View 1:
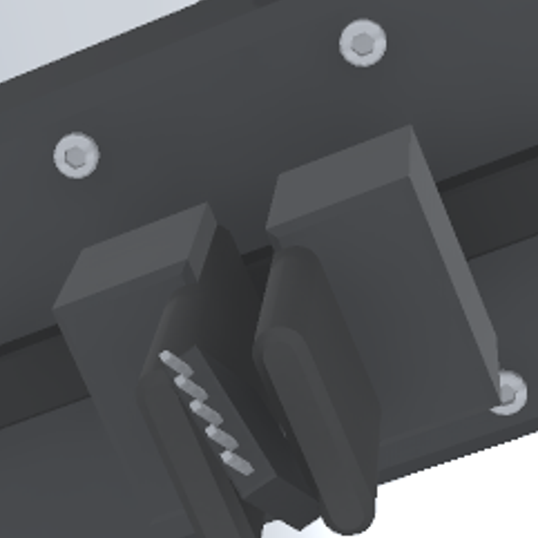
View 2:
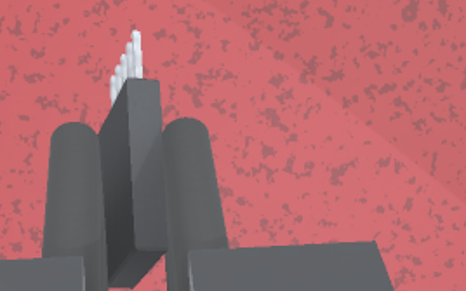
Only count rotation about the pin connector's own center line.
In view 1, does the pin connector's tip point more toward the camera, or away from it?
toward
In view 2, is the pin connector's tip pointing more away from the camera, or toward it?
away
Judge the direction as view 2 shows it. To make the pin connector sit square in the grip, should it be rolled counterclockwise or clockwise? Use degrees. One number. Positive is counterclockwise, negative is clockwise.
15
